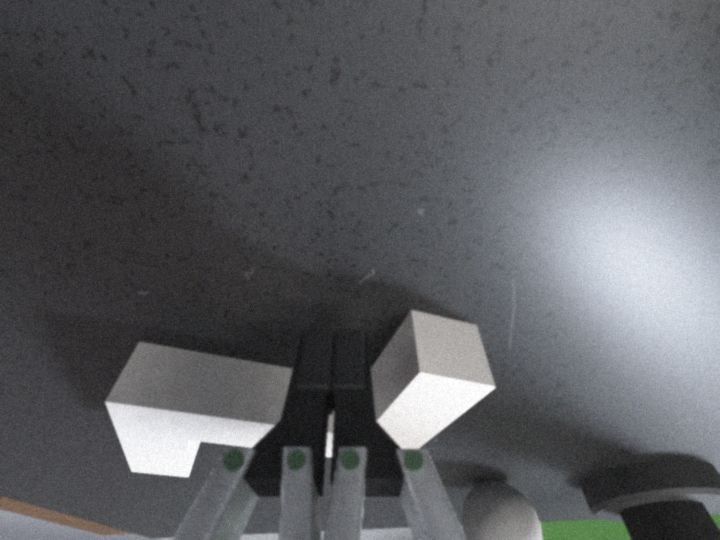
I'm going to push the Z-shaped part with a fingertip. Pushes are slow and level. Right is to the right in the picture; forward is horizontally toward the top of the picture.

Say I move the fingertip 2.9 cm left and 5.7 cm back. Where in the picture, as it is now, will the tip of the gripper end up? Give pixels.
(278, 416)

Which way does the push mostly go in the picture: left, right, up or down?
down

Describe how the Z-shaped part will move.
It slides along with almost no turn.

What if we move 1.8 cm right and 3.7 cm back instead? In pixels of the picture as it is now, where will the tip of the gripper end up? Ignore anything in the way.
(382, 396)

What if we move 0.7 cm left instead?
(314, 345)

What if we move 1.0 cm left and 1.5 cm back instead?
(312, 369)

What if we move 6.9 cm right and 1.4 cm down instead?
(521, 314)
